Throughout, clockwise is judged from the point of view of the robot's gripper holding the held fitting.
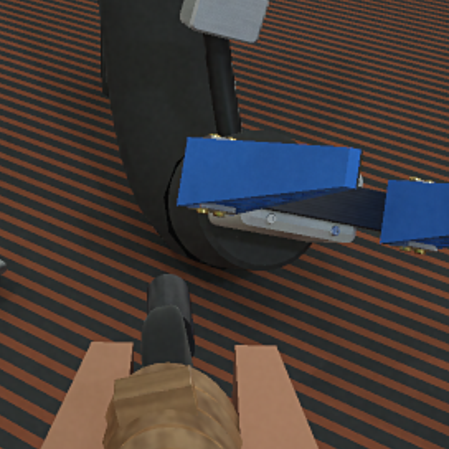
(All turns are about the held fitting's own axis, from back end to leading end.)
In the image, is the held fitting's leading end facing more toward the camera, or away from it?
away
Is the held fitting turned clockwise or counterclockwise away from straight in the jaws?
counterclockwise
